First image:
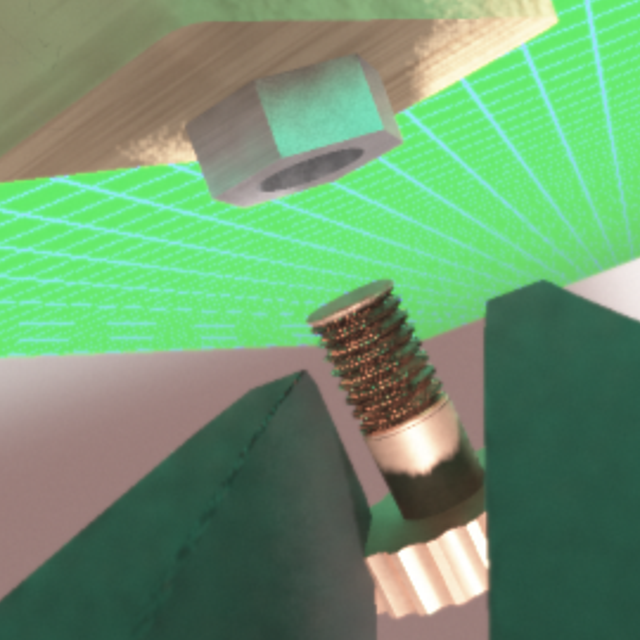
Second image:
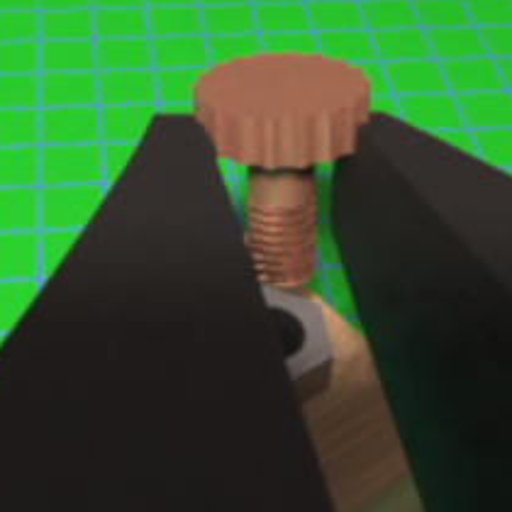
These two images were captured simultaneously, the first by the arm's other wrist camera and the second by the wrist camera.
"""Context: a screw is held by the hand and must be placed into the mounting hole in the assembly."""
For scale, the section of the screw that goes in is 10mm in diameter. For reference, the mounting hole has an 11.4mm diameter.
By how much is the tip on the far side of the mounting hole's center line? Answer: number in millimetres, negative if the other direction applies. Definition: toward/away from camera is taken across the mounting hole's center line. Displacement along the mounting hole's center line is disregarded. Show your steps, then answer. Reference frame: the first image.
The first image: tip at [348, 298], mounting hole at [310, 170]
The second image: tip at [282, 271], mounting hole at [268, 332]
Let g be the gap along the axis, d the offset away from the first image's camera, and s the offset to the right in the first image
s ≈ -0.9 mm
In the first image it looks 13.1 mm out along the axis: 0.98 g + 0.19 d = 13.1
In the second image it looks 9.2 mm out along the axis: 0.67 g + 0.74 d - 0.04 s = 9.2
Solving: g = 13.3 mm, d = 0.3 mm
So: 0.3

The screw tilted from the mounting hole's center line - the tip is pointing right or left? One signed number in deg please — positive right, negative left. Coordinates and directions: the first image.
-6

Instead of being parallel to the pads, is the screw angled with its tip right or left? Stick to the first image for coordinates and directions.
left

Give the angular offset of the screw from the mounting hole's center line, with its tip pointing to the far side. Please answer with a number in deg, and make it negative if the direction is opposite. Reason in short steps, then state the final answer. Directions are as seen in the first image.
If it were straight, the screw would be seen about 84° from end-on
It's seen about 98° from end-on
Its back end leans 98 - 84 = 14° to the far side, so its tip points to the near side
So: -14
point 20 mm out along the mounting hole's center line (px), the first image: [379, 358]
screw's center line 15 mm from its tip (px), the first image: [412, 429]
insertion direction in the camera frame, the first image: [-0.35, -0.94, 0.03]
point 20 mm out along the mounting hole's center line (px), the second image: [280, 238]
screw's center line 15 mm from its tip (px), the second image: [281, 180]
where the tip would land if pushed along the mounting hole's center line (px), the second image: [274, 332]
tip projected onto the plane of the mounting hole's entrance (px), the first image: [302, 174]

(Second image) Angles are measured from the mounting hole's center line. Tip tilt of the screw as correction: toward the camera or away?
As correction, the tip should be tilted 13° away from the camera.

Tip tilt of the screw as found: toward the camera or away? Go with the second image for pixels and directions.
As found, the tip is tilted 13° toward the camera.
